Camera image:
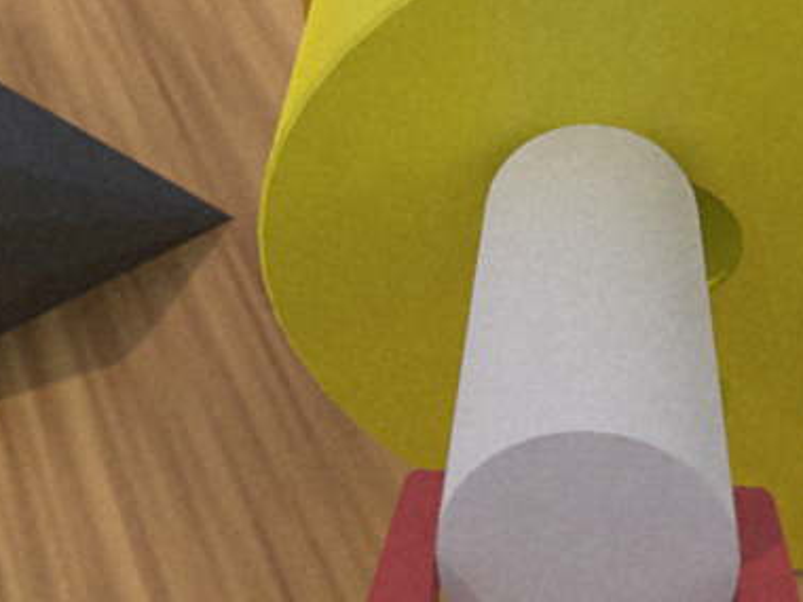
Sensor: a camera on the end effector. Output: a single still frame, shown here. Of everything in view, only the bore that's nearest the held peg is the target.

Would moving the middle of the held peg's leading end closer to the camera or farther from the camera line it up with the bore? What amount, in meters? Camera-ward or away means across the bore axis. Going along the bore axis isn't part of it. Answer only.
Farther, 0.0092 m
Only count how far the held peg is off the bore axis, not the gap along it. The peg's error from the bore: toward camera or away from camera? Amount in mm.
Toward camera, 9.2 mm.
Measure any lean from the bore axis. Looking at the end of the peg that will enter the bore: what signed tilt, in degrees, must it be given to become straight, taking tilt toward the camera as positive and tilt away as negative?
20°
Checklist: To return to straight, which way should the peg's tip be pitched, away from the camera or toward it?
The tip should be pitched 20° toward the camera.
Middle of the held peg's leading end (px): [591, 220]
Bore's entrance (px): [630, 244]
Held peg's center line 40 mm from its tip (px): [587, 510]
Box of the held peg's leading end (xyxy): [486, 125, 697, 312]
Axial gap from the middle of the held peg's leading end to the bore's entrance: 0.0041 m
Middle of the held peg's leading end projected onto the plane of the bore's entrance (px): [592, 189]
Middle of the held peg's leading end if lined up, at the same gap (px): [630, 275]
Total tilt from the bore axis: 20 deg
